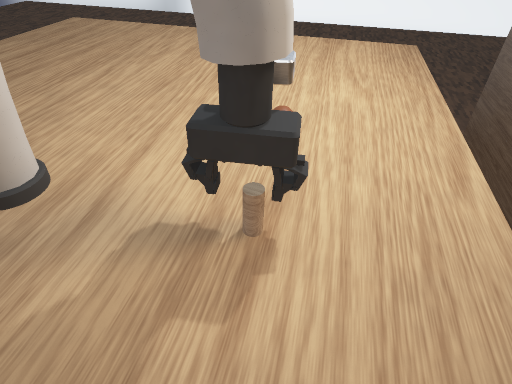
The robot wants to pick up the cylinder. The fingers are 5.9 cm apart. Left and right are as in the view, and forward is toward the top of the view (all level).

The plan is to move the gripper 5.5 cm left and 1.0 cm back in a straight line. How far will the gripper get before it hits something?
About 0.9 cm
